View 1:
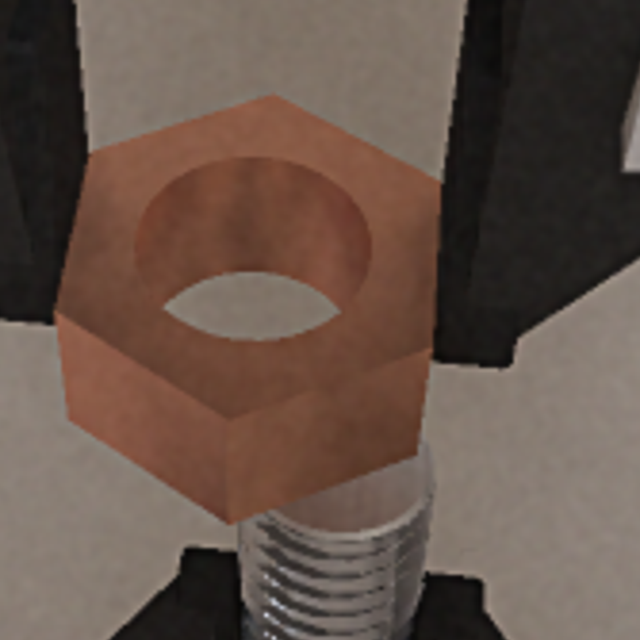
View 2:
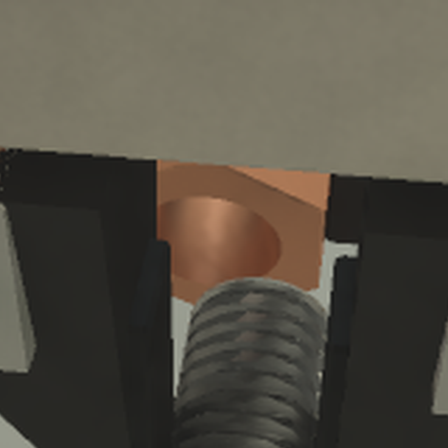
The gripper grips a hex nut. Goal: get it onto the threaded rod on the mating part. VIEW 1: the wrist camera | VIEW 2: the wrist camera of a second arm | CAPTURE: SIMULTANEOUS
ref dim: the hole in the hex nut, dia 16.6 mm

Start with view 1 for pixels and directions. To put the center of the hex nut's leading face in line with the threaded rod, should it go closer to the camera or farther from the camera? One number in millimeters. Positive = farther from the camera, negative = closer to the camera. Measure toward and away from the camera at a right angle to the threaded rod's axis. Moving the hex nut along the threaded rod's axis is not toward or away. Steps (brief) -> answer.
View 1: leading end at [251, 357], threaded rod at [338, 459]
View 2: leading end at [209, 243], threaded rod at [261, 322]
Let g be the gap along the axis, d the offset away from view 1's camera, and s the offset to the right in view 1
s ≈ -7.2 mm
In view 1 it looks 7.0 mm out along the axis: 0.64 g + 0.77 d + 0.03 s = 7.0
In view 2 it looks 8.1 mm out along the axis: 0.77 g - 0.64 d + 0.01 s = 8.1
Solving: g = 10.9 mm, d = 0.3 mm
=> -0.3
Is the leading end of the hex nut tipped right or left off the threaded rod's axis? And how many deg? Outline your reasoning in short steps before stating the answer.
Leading end at [251, 357]
10 mm back along its center line: [252, 276]
If it were straight, that would be at [253, 263]
The difference has a component of 0.2 px left
At about 13.93 px/mm, that's 0.2 / 13.93 = 0.0 mm
Its tail end leans asin(0.0 / 10) = 0° that way
=> 0°
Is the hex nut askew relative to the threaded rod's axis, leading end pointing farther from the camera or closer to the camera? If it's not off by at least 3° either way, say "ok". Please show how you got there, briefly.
Leading end at [251, 357]
10 mm back along its center line: [252, 276]
If it were straight, that would be at [253, 263]
The difference has a component of 12.1 px closer to the camera
At about 9.76 px/mm, that's 12.1 / 9.76 = 1.2 mm
Its tail end leans asin(1.2 / 10) = 7° that way, so its leading end points farther from the camera
=> farther
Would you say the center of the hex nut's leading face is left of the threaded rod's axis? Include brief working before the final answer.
Leading end at [251, 357], threaded rod at [338, 459]
Gap along the axis ≈ 10.9 mm
Pushed straight on, it lands at [248, 450]
Its miss has a component of 90.0 px left
Scale that way ≈ 12.58 px/mm
Offset = 90.0 / 12.58 = 7.2 mm
=> yes
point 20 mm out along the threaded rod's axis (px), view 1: [352, 280]
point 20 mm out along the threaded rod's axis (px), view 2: [280, 192]
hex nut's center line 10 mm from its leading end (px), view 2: [220, 174]
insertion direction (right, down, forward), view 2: [-0.15, 0.82, -0.55]
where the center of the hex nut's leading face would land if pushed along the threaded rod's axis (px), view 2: [196, 315]
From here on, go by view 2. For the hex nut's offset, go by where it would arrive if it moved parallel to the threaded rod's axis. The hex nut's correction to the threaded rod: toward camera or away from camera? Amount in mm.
Toward camera, 0.7 mm.
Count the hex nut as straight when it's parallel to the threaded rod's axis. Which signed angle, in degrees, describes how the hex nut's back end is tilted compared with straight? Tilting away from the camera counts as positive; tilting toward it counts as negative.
-7°
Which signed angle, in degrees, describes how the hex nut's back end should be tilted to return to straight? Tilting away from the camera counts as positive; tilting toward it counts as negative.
+7°
